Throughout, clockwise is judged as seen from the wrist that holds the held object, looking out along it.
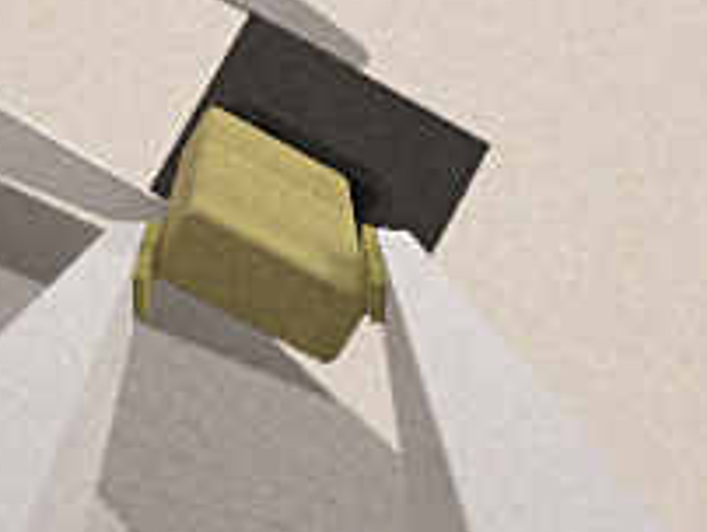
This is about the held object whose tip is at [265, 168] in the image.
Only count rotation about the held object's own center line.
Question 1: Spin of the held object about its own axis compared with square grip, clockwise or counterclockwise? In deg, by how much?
Clockwise, 28°
